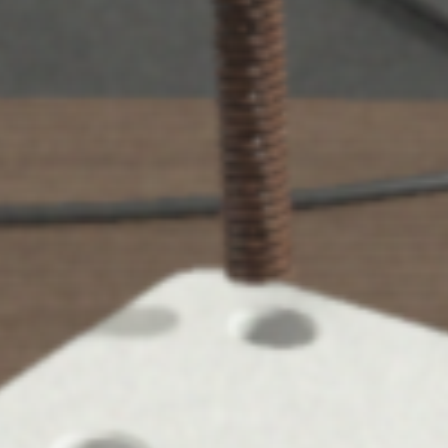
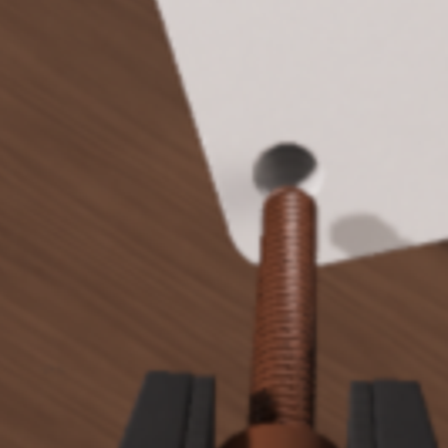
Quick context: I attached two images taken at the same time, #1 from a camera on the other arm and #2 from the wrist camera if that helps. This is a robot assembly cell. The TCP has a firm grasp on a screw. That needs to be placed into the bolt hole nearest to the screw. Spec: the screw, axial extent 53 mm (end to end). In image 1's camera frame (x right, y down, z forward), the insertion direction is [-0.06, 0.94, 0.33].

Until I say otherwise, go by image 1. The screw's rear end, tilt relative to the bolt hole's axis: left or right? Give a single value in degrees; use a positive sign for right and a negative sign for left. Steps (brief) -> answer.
Tip at [258, 275]
20 mm back along its center line: [251, 97]
If it were straight, that would be at [272, 104]
The difference has a component of 21.6 px left
At about 9.39 px/mm, that's 21.6 / 9.39 = 2.3 mm
Its rear end leans asin(2.3 / 20) = 7° that way, so its tip points right
So: -7
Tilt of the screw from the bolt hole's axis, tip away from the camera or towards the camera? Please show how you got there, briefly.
If it were straight, the screw would be seen about 65° from end-on
It's seen about 72° from end-on
Its rear end leans 72 - 65 = 7° away from the camera, so its tip points towards the camera
So: Towards
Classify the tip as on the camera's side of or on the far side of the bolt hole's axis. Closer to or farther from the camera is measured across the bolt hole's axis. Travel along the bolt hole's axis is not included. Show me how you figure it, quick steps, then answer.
Image 1: tip at [258, 275], bolt hole at [274, 327]
Image 2: tip at [290, 207], bolt hole at [288, 173]
Let g be the gap along the axis, d the offset away from image 1's camera, and s the offset to the right in image 1
s ≈ -2.2 mm
In image 1 it looks 5.4 mm out along the axis: 0.9 g + 0.44 d = 5.4
In image 2 it looks 0.5 mm across the axis (right is positive): -0.73 d - 0.68 s = 0.5
Solving: g = 5.3 mm, d = 1.4 mm
So: Far side
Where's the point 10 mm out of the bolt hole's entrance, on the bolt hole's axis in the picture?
[281, 243]
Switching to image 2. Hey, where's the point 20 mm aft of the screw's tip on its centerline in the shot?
[286, 305]
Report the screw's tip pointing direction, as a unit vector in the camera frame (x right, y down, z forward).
[0.04, -0.61, 0.79]
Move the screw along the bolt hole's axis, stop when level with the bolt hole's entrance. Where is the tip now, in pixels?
[290, 189]
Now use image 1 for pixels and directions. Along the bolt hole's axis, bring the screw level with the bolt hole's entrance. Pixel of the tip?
[255, 320]
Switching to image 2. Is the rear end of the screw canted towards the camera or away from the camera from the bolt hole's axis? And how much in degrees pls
9° away
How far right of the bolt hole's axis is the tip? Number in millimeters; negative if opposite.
+0.5
